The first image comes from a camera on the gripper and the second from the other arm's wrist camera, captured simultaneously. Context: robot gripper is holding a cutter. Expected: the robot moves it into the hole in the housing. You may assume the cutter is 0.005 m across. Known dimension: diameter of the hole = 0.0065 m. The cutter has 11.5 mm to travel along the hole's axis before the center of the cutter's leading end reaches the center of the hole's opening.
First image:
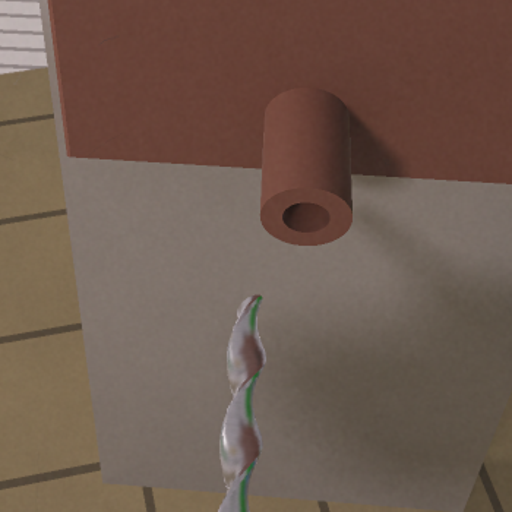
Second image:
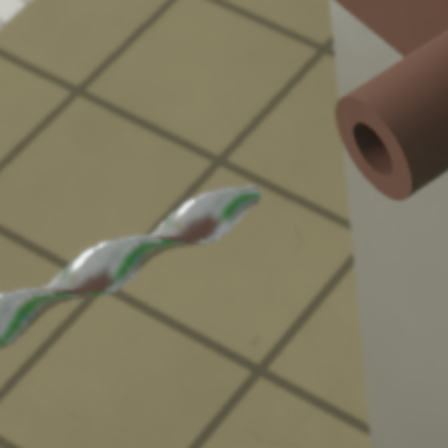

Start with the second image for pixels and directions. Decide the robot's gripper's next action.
Tilt the cutter's rear end 6 degrees toward the bottom of the picture and 7 degrees to the far side, pivoting on its leading end. Shift the cutter 0.28 cm toward the bottom of the picture and 0.80 cm to the near side. Then guide it straight in.
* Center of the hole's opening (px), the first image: [306, 217]
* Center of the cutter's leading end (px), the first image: [249, 305]
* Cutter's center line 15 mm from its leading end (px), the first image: [243, 399]
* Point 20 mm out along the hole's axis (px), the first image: [305, 346]
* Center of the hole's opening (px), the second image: [372, 149]
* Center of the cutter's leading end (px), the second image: [250, 196]
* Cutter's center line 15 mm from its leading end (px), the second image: [132, 255]
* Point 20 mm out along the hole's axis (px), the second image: [220, 248]
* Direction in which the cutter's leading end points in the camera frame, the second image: [0.76, -0.45, 0.46]
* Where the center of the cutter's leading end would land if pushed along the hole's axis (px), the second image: [333, 143]
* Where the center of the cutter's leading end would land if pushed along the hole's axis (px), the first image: [253, 236]
